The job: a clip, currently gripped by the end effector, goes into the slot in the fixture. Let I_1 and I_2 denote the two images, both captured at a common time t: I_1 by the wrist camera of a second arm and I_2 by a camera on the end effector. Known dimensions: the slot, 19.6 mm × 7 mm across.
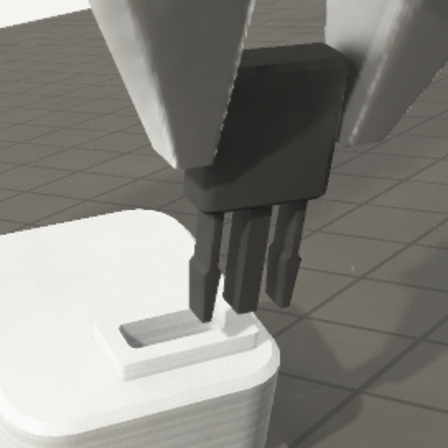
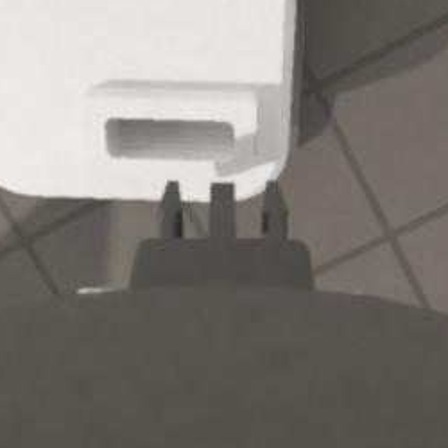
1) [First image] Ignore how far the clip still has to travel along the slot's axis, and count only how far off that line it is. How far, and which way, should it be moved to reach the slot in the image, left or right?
10.3 mm left

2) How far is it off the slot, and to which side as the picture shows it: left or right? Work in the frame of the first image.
10.3 mm to the right

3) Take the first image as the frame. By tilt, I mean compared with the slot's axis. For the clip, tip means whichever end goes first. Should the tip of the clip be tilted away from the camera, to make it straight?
Yes

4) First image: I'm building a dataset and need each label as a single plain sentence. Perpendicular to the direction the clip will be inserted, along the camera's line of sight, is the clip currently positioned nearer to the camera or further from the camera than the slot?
It is positioned nearer to the camera.

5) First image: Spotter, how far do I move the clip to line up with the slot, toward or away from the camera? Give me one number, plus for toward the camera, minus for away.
-1.0 mm

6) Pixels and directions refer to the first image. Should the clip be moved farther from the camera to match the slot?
Yes
